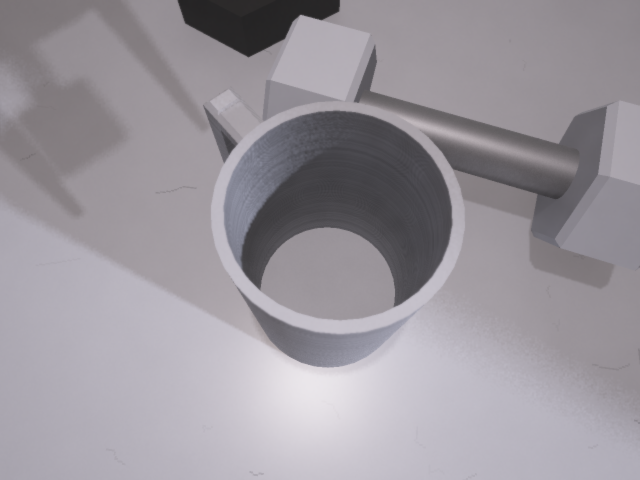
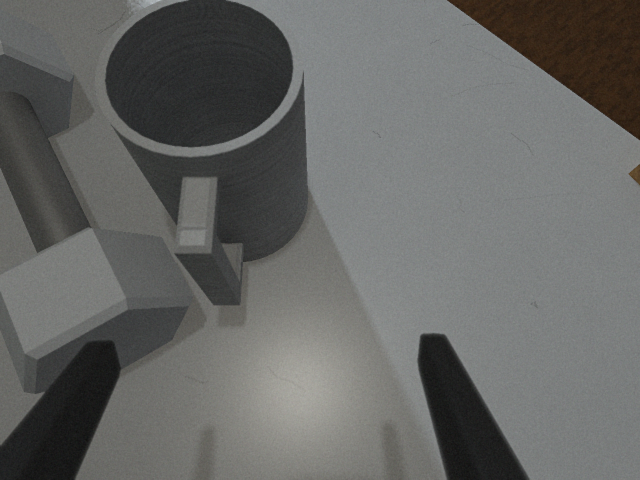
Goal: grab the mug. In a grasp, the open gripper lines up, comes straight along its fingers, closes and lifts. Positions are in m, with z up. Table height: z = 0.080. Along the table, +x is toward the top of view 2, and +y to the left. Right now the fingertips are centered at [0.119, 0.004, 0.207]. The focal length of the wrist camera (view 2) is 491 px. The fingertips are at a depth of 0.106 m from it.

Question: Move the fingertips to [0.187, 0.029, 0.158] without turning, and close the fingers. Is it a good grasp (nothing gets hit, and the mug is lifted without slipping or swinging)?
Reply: Yes.

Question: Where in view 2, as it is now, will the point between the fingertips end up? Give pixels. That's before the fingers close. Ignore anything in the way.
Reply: [219, 184]
